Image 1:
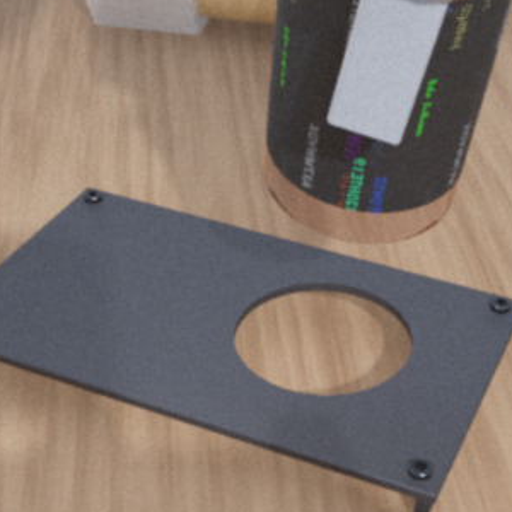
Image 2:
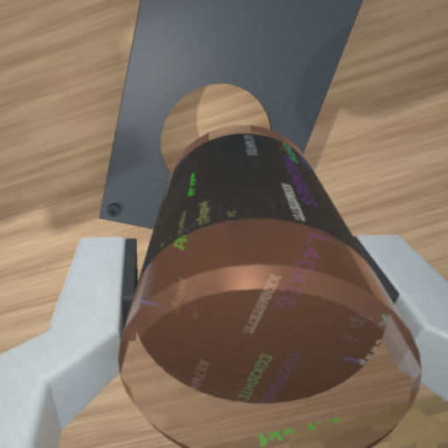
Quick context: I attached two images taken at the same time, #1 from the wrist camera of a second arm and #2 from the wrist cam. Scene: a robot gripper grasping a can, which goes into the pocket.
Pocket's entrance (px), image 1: (323, 335)
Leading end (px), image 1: (358, 182)
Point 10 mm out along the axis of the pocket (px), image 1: (324, 302)
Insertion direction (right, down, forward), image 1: [-0.02, 0.69, 0.73]
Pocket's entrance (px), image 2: (216, 142)
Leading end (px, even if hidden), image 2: (237, 192)
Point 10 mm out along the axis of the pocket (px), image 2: (221, 148)
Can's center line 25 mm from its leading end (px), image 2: (242, 236)
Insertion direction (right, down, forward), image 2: [-0.01, -0.38, 0.92]
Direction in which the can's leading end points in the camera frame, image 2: [0.16, -0.47, 0.87]
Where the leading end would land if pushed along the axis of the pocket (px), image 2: (213, 157)
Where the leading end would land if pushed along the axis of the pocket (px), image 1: (346, 341)
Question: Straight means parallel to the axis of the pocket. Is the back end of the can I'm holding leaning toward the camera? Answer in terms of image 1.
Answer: Yes.
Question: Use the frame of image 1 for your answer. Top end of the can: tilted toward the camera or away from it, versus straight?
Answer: Toward
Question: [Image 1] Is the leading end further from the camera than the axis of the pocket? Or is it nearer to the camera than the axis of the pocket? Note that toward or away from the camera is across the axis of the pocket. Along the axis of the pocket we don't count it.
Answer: Nearer
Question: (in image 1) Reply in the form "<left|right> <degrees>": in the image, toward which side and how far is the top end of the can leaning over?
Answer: right 5
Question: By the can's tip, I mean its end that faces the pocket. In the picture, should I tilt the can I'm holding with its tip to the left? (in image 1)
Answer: No
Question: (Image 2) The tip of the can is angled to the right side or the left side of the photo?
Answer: It is angled to the right side.
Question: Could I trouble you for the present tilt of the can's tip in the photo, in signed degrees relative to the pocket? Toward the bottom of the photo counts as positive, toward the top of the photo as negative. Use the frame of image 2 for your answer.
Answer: -6°
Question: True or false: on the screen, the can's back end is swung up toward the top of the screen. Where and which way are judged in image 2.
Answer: False
